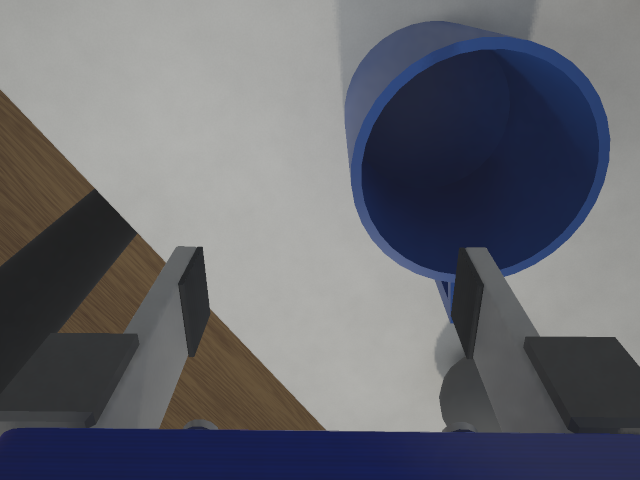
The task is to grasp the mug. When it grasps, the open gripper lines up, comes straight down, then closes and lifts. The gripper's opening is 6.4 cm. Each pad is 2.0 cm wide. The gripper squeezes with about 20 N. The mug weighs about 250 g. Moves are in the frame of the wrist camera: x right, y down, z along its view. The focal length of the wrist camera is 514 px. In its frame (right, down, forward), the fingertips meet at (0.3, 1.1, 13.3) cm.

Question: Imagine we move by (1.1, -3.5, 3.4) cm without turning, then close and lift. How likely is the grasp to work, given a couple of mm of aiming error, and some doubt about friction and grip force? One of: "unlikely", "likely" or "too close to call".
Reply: unlikely

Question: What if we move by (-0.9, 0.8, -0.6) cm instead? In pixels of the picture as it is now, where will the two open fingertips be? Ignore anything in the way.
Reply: (165, 313) and (424, 314)

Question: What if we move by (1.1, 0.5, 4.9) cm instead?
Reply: (267, 283) and (448, 284)

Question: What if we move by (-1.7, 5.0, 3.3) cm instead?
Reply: (177, 426) and (374, 429)

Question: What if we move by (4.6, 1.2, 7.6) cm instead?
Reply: (362, 296) and (520, 297)
